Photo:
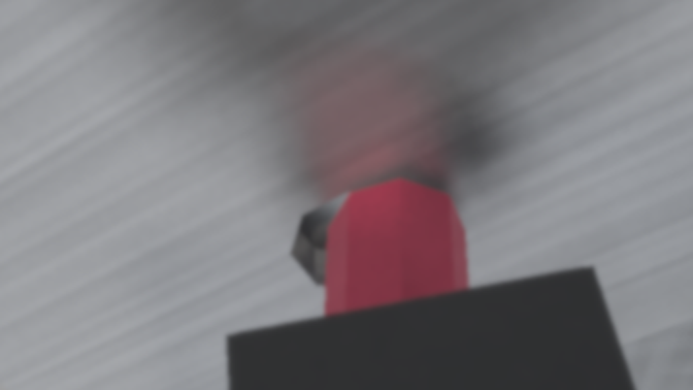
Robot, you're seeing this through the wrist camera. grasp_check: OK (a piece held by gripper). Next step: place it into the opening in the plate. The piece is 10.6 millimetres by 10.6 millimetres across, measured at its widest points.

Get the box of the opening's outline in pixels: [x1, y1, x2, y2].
[291, 193, 423, 291]
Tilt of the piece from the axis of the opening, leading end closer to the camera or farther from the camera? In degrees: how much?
Closer, 2°
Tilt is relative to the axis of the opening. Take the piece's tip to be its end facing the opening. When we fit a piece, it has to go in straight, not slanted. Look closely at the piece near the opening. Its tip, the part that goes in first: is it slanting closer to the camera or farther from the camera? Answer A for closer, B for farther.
A
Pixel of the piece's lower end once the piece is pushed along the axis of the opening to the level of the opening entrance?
(395, 224)
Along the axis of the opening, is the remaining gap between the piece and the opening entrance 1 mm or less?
Yes
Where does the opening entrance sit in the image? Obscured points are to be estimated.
(357, 244)
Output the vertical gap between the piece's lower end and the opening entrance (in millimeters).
0.6 mm
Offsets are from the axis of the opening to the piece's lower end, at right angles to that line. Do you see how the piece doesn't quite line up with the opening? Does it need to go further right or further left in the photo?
It needs to go further left.
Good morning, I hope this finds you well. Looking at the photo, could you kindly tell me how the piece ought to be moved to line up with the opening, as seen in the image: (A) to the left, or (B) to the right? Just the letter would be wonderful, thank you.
A
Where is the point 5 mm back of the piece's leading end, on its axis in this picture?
(396, 271)
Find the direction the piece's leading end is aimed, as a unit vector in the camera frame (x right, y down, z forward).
[0.14, -0.74, 0.66]
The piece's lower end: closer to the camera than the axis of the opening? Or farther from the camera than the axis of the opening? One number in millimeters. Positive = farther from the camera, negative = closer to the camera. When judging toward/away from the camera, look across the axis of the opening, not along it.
-1.7
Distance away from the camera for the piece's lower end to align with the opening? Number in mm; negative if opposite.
1.7
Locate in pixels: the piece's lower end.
(396, 229)
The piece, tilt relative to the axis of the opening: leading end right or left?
Right
